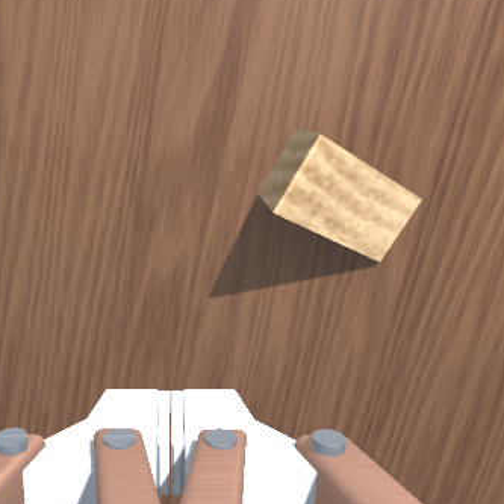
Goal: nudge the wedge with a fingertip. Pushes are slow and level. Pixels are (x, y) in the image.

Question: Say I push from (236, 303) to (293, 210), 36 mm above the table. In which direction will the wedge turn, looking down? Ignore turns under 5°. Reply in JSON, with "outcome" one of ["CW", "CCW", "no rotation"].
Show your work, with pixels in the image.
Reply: In the image, it goes mostly up.
The center of mass is at (329, 191). Projected to the push's height, it's at (339, 198).
The push's line passes left of the center of mass.
Pushing up, left of the center of mass, turns it clockwise.
Answer: {"outcome": "CW"}
